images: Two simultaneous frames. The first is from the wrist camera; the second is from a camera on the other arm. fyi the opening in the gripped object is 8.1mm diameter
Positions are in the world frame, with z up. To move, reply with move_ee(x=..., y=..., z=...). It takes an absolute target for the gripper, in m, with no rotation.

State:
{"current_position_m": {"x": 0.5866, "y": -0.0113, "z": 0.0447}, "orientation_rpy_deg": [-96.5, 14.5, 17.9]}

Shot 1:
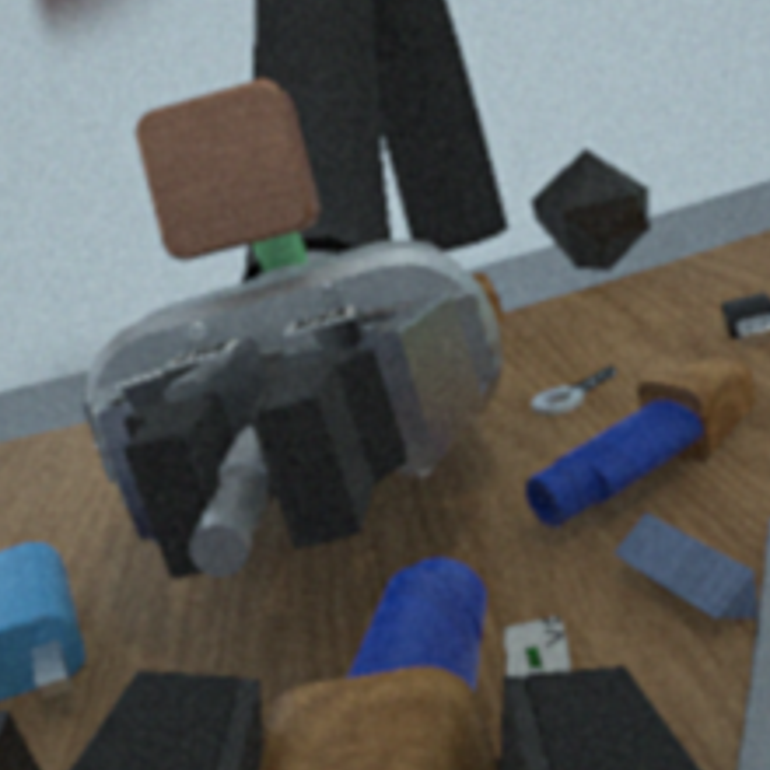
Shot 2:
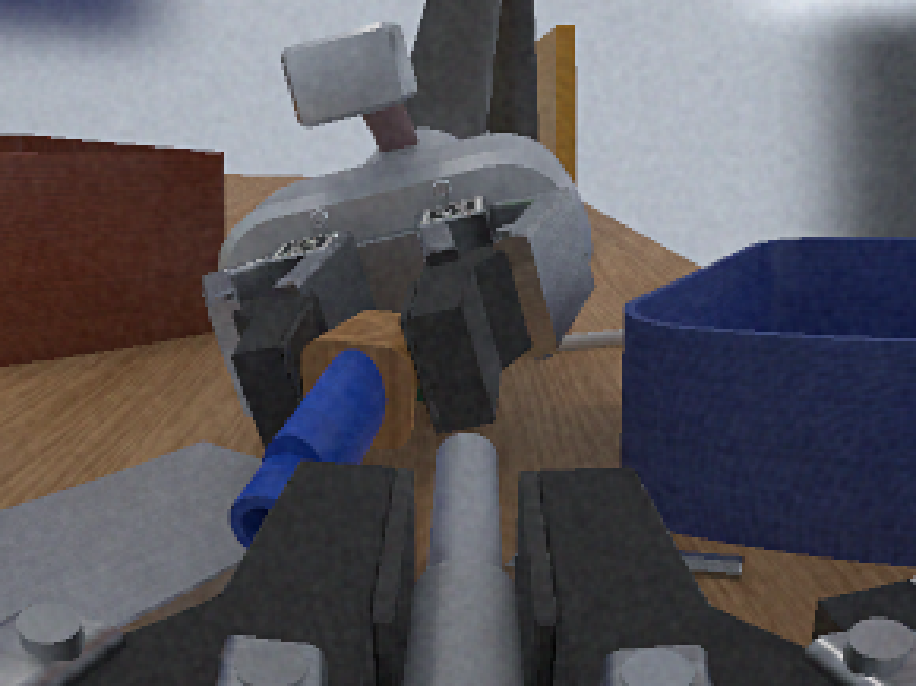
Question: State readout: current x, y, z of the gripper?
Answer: {"x": 0.5866, "y": -0.0113, "z": 0.0447}
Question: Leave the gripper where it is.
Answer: move_ee(x=0.5866, y=-0.0113, z=0.0447)
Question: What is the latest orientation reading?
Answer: [-96.5, 14.5, 17.9]
